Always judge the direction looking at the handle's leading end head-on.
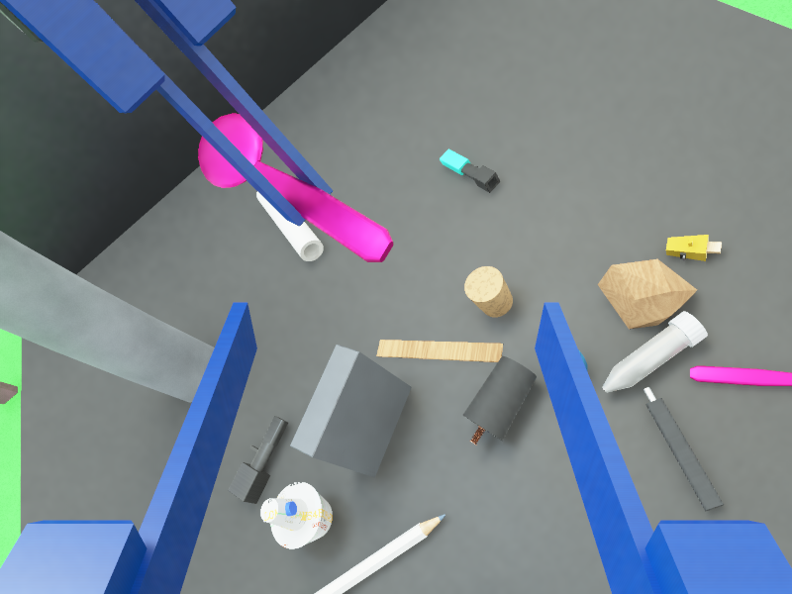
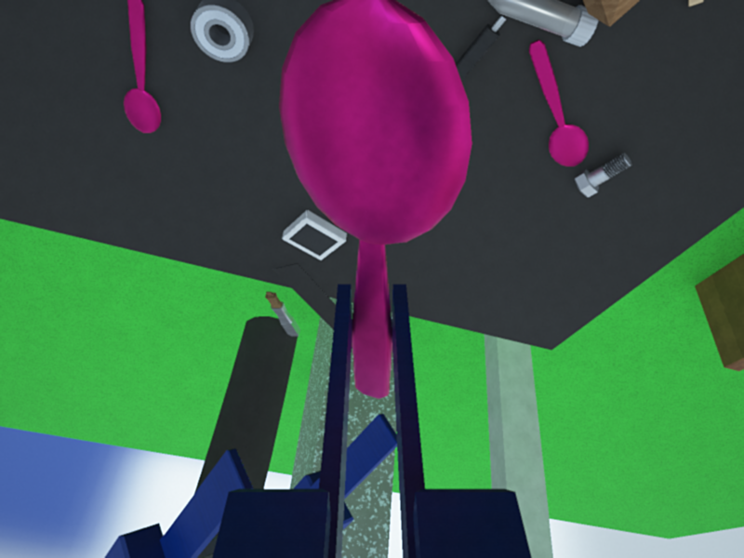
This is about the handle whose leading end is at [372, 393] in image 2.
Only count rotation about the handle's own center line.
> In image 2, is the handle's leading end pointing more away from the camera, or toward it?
Away
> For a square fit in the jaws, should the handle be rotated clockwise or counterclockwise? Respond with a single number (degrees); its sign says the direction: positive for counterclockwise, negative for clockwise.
-16.9
